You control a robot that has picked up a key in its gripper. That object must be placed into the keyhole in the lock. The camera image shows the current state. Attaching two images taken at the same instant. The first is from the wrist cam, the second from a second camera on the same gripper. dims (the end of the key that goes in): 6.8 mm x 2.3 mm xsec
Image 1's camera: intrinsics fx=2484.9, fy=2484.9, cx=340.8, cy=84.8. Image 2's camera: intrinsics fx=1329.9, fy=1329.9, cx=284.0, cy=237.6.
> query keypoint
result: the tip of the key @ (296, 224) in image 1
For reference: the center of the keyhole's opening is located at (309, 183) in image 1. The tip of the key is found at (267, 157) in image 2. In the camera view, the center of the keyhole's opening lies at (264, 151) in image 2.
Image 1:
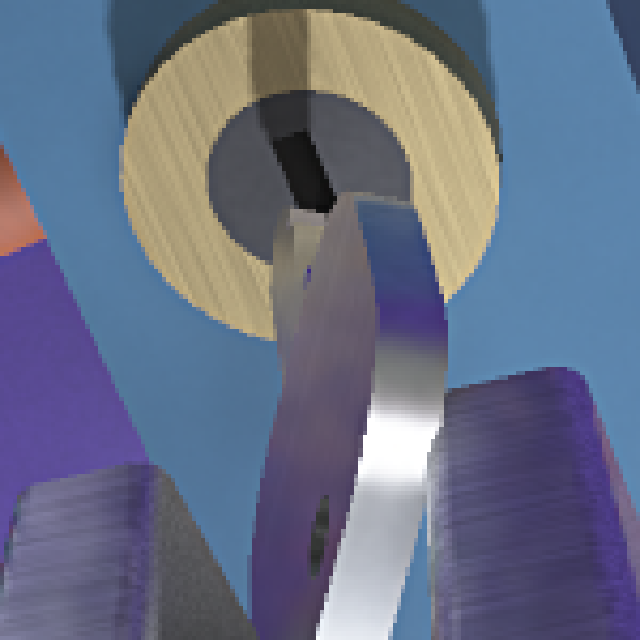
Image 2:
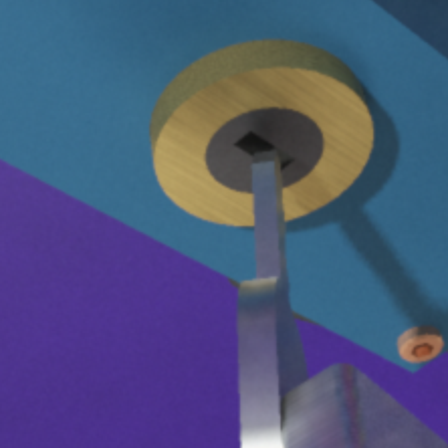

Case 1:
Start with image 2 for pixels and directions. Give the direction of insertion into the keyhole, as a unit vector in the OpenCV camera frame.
[-0.17, -0.75, 0.64]

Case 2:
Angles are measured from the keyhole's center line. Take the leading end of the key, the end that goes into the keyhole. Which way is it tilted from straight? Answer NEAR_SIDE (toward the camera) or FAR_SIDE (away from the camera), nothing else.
NEAR_SIDE

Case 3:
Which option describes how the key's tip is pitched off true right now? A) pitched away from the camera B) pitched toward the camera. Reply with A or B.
B

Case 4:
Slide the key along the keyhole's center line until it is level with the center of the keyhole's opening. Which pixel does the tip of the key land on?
(263, 140)

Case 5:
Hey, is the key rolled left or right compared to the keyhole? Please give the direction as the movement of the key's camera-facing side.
Right

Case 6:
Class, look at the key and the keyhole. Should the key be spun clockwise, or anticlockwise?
anticlockwise

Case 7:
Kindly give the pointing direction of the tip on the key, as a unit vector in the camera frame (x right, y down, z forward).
[-0.05, -0.85, 0.52]

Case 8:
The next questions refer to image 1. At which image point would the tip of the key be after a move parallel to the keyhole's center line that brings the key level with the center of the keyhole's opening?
(300, 205)

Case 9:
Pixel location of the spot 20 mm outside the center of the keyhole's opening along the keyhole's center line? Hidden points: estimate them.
(272, 355)

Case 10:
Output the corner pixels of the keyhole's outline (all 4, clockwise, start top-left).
(269, 140), (308, 129), (347, 225), (309, 236)

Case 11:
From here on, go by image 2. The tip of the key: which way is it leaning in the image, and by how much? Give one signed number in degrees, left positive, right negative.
-8°

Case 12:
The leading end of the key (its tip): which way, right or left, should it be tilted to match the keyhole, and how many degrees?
Left, 8°

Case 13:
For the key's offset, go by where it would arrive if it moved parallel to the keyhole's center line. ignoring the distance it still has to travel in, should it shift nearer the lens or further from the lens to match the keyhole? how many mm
further from the lens, 1.7 mm

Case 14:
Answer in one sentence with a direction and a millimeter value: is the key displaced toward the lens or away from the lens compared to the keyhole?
It is displaced 1.7 mm toward the lens.

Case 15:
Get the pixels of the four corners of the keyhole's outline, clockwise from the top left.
(233, 144), (250, 130), (295, 158), (278, 172)

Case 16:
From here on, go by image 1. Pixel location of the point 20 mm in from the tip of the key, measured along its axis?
(322, 372)

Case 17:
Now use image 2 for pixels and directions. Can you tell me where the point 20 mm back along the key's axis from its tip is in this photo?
(276, 328)
